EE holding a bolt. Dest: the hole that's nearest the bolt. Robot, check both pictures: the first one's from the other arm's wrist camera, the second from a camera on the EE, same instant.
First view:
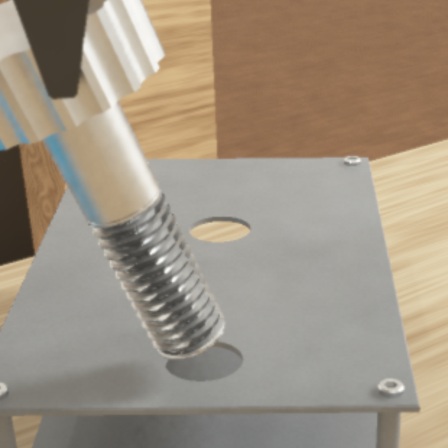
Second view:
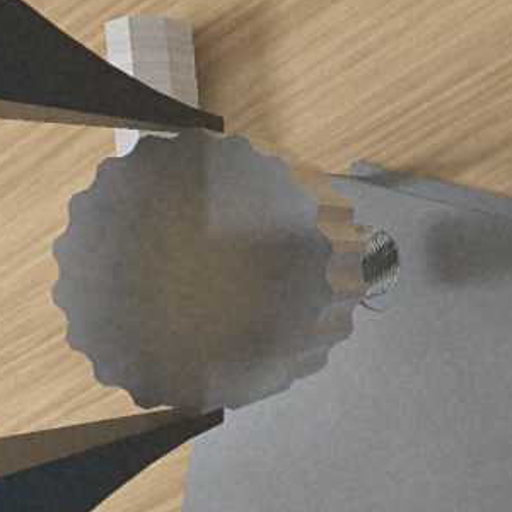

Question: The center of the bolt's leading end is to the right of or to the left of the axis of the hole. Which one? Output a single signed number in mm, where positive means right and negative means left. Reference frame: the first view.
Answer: -2
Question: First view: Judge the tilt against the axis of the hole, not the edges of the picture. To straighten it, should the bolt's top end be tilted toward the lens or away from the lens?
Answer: Away from the lens, 4 degrees.
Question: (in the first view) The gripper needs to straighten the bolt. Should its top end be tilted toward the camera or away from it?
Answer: away
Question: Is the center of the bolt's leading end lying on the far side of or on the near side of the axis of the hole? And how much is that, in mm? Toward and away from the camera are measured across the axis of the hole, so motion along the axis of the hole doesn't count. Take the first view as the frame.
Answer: 3 mm to the near side
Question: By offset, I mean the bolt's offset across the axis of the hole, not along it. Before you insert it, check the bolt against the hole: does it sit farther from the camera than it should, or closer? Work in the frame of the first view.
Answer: Closer
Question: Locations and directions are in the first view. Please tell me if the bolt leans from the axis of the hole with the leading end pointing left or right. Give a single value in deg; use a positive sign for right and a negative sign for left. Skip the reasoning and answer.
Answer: 20
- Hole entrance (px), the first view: (203, 360)
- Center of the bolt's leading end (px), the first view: (192, 337)
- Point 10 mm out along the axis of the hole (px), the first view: (201, 319)
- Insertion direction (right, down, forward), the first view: [0.01, 0.86, 0.51]
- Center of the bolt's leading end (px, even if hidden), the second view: (365, 261)
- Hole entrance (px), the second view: (378, 272)
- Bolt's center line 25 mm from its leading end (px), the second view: (321, 264)
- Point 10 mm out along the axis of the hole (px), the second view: (347, 274)
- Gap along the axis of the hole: 8 mm
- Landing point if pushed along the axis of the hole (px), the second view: (388, 260)
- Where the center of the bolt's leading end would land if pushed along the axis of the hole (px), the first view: (193, 367)
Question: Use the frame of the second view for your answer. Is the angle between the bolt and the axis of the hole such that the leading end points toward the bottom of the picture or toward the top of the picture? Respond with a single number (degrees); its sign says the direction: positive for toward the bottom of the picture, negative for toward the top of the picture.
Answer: 0
